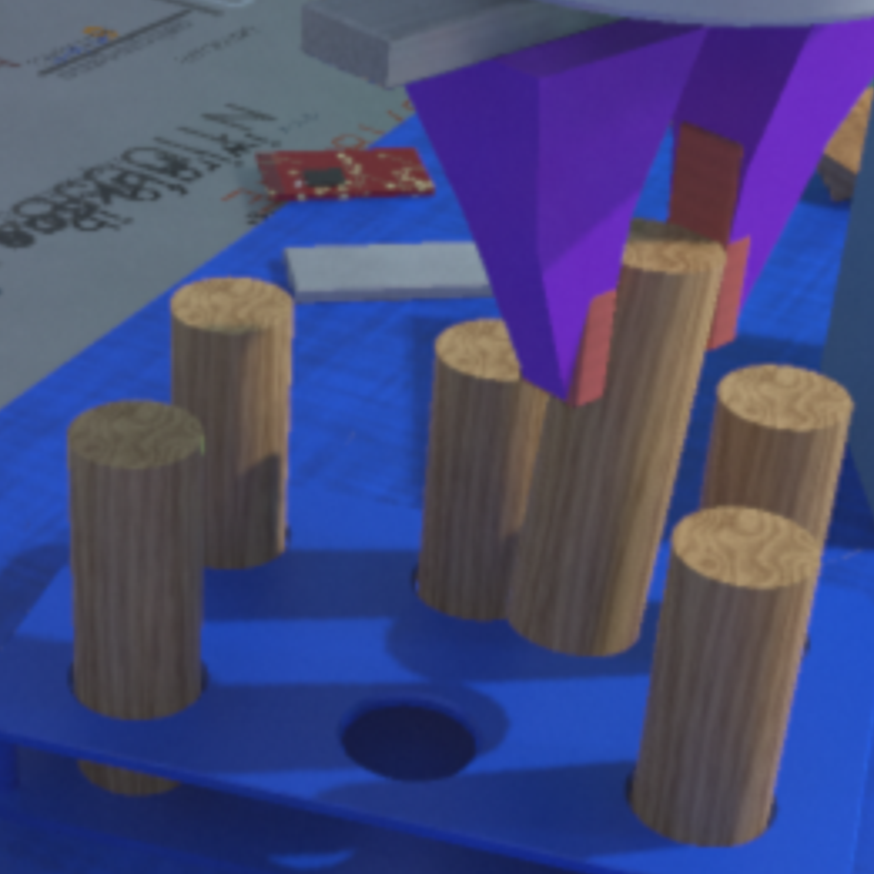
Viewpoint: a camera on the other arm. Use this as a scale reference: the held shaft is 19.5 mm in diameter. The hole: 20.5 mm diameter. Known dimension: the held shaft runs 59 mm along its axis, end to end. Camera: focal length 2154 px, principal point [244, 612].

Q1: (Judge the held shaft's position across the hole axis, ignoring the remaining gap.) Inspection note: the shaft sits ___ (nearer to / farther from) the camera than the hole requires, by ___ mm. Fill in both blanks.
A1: Farther from, 9.0 mm
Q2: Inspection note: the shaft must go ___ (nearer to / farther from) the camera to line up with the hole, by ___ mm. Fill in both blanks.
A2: Nearer to, 9.0 mm
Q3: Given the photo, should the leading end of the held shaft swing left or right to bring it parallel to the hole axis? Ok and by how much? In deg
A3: right, 4.3°
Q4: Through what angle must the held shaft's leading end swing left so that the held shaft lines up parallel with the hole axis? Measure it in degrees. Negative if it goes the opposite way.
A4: -4.3
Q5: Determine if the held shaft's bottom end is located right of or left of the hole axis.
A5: right
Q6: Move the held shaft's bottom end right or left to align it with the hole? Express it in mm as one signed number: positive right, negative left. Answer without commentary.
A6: -21.8
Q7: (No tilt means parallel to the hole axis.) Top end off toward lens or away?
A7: away
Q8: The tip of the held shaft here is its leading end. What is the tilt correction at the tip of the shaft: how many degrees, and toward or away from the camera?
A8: 4.6° away from the camera
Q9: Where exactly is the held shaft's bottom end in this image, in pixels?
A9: [571, 620]
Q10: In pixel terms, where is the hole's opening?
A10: [409, 735]
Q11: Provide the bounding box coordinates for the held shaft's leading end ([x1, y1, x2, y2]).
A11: [505, 586, 637, 656]
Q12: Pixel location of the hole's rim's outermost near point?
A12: [403, 778]
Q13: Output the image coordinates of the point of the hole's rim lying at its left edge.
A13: [341, 727]
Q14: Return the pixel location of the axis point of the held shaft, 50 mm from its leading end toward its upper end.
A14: [639, 304]
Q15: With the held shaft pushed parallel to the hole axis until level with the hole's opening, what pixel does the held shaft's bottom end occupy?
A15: [559, 714]
